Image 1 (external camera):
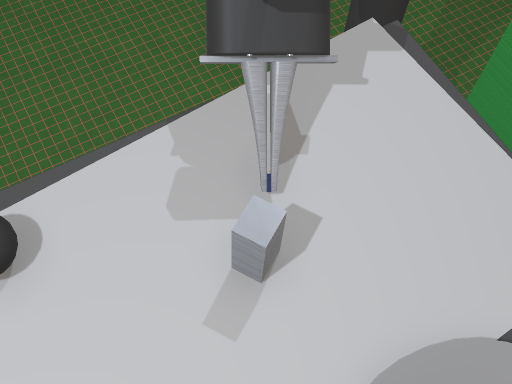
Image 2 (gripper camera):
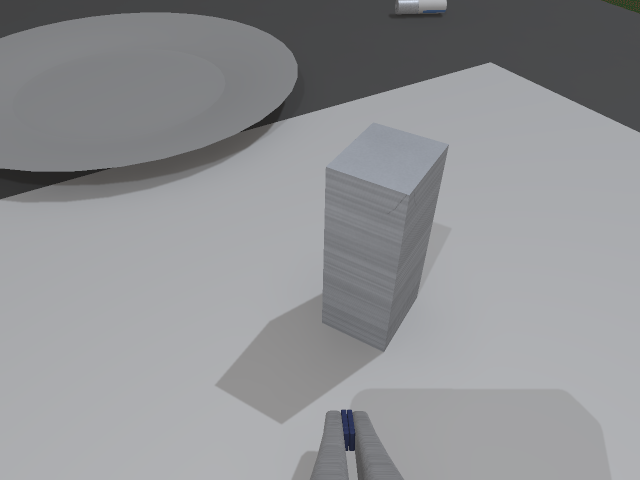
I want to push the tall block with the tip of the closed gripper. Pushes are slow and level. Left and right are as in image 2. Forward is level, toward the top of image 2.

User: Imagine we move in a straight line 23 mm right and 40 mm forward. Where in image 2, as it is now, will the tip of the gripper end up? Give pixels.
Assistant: [400, 323]

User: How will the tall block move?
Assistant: It slides, and turns counterclockwise by about 10° (seen from above).
